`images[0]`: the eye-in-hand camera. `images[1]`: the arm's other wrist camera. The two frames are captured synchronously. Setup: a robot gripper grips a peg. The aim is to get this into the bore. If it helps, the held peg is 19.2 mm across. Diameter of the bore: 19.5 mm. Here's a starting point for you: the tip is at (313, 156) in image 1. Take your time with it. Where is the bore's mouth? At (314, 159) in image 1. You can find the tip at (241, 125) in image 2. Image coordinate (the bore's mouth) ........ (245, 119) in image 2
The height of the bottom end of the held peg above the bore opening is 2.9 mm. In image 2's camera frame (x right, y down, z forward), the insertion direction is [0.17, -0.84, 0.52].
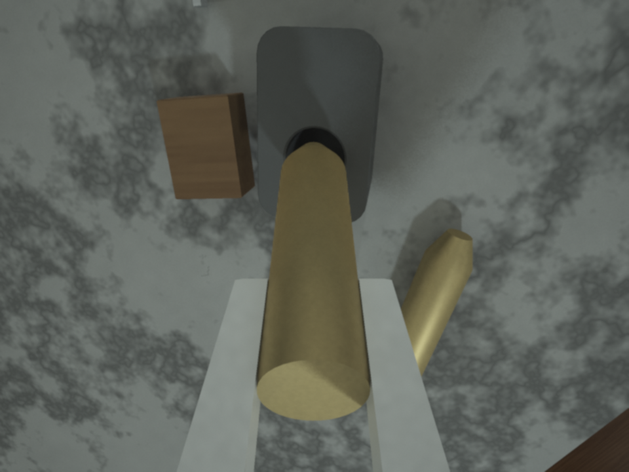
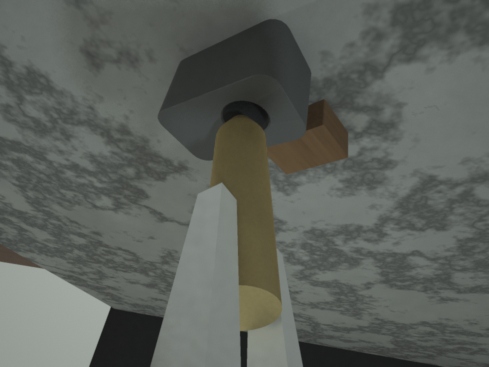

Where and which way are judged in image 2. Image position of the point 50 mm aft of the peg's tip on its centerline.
(239, 212)
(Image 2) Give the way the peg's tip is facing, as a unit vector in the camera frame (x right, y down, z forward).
[0.00, -0.64, 0.77]
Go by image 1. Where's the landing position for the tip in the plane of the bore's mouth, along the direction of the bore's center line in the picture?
(315, 154)
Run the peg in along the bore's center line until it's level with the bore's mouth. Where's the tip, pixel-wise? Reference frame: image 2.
(242, 120)
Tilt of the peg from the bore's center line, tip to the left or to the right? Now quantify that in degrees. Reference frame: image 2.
left, 6 degrees
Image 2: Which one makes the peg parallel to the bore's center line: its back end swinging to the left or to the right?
left
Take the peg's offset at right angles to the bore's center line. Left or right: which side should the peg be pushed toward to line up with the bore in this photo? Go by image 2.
right
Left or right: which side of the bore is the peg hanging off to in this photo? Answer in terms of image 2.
left
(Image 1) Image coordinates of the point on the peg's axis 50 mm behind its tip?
(313, 267)
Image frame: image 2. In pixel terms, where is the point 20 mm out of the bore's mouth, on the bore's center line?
(236, 158)
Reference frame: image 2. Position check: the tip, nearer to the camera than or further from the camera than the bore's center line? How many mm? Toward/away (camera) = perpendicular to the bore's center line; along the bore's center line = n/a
further, 1 mm
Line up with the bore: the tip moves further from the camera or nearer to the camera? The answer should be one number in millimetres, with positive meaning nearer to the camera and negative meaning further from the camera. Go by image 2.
1
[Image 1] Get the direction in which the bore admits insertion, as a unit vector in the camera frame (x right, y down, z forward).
[0.18, -0.37, 0.91]
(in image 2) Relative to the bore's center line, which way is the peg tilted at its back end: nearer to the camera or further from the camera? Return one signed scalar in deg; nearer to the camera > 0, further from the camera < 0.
20
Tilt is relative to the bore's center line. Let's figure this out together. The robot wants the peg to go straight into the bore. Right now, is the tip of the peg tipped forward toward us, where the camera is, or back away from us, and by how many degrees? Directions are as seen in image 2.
Back away from us, 20 degrees.
